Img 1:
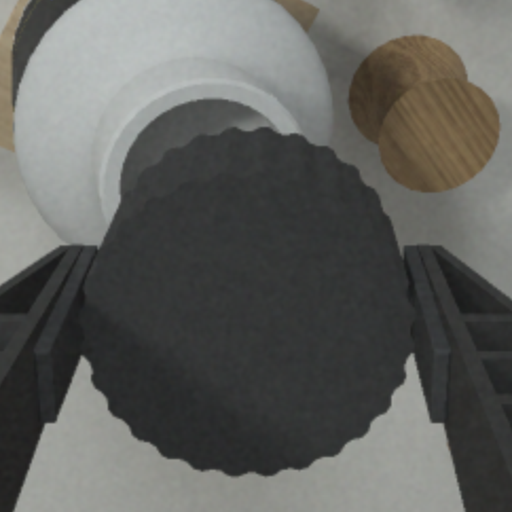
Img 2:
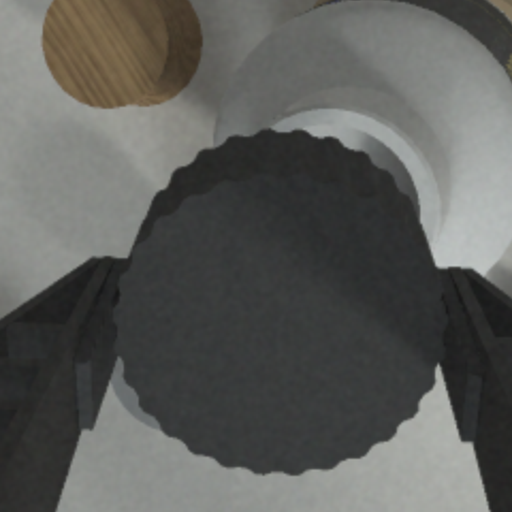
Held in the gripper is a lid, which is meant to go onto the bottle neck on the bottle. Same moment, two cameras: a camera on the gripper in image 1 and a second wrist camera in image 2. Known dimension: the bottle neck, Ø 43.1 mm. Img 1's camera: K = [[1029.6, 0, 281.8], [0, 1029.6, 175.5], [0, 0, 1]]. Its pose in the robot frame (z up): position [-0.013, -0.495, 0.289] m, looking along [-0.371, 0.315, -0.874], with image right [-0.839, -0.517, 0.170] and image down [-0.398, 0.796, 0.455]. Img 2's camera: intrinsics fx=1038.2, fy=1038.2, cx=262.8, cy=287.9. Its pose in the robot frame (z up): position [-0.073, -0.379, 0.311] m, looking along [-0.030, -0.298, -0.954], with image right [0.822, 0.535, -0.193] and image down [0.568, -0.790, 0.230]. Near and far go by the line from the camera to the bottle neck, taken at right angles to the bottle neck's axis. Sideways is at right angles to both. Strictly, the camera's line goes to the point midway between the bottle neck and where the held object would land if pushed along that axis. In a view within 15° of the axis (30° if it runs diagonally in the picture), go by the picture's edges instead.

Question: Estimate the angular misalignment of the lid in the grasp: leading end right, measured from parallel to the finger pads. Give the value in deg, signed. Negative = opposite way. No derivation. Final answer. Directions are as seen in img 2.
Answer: 0

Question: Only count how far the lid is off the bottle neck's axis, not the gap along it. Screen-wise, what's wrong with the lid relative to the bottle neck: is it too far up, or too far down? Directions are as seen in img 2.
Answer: It's too far up on the screen.

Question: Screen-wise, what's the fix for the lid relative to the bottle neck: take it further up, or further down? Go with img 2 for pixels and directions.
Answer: Take it further down on the screen.

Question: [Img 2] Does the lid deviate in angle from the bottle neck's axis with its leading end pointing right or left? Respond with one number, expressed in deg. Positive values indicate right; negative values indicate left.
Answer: -14

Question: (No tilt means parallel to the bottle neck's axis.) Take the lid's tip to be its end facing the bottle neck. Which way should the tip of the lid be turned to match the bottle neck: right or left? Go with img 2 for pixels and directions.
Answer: Right
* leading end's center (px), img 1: (251, 267)
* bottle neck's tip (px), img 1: (208, 184)
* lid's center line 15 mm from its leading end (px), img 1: (249, 306)
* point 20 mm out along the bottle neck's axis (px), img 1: (229, 220)
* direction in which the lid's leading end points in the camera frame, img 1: [0.00, -0.31, 0.95]
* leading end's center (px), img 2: (281, 271)
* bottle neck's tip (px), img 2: (331, 212)
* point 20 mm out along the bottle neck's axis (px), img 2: (307, 243)
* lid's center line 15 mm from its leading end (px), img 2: (280, 309)
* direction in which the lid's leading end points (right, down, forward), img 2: [0.03, -0.40, 0.92]
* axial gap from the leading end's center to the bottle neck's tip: 38 mm
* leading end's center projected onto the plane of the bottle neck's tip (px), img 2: (331, 206)
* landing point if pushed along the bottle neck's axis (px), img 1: (209, 189)

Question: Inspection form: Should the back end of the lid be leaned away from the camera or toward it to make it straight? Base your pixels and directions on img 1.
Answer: The back end should be leaned 8° away from the camera.

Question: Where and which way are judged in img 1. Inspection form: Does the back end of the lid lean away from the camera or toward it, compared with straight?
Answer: The back end leans 8° toward the camera.

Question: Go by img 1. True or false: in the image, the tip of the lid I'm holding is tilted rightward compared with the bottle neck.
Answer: True
